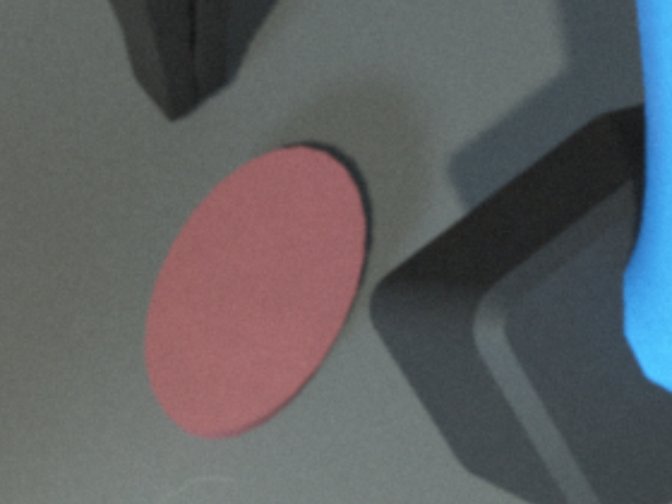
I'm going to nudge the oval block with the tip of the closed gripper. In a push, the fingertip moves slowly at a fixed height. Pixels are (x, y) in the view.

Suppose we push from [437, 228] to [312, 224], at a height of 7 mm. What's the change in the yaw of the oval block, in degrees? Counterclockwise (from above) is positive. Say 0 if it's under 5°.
23
